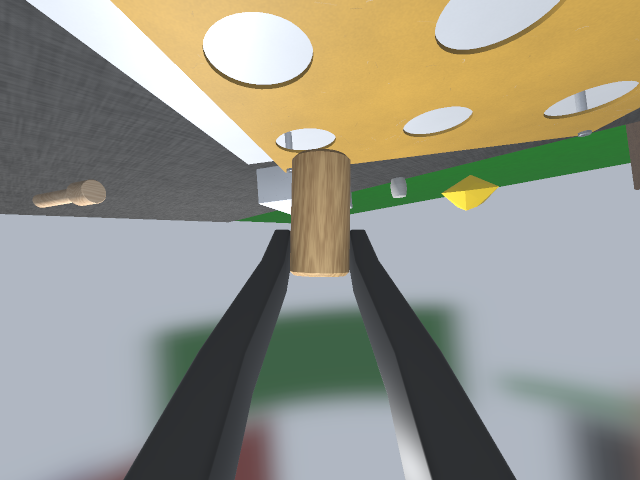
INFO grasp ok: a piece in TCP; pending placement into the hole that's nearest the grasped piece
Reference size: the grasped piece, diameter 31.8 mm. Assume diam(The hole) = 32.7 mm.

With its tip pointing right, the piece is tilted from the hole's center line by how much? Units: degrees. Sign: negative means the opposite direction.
5

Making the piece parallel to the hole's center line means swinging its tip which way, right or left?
left

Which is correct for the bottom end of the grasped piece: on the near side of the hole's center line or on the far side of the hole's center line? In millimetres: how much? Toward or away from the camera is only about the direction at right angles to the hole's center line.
1.1 mm to the far side

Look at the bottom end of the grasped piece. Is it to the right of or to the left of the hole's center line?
right

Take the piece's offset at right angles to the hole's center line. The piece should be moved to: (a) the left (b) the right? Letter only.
a

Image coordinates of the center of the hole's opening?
(305, 142)

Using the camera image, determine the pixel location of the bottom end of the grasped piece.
(321, 158)

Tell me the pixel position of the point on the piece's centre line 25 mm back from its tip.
(320, 203)

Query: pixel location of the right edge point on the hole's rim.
(335, 139)

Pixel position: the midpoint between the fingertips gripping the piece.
(320, 245)

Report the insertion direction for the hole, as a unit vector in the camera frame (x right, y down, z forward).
[-0.08, -1.00, 0.05]

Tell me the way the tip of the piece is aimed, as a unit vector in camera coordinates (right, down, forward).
[0.02, -1.00, 0.05]

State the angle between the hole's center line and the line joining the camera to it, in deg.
68

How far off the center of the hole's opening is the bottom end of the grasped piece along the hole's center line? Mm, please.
9.2 mm

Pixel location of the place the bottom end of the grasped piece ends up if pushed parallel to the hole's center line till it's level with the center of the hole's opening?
(320, 141)
